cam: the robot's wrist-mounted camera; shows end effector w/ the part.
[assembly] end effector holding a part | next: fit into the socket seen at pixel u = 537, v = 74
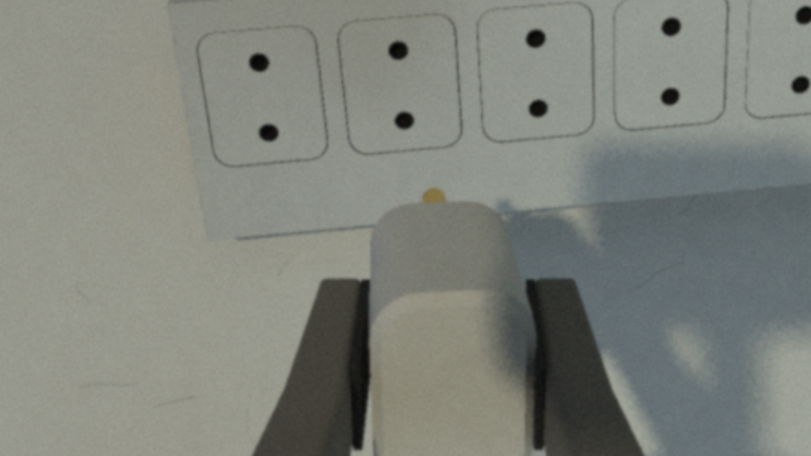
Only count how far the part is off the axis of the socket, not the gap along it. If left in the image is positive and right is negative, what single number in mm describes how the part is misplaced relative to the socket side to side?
+31.0 mm

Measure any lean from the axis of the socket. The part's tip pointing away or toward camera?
away

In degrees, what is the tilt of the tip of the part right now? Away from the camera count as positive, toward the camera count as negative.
+4°

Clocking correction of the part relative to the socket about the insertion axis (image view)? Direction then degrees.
CCW 4 deg
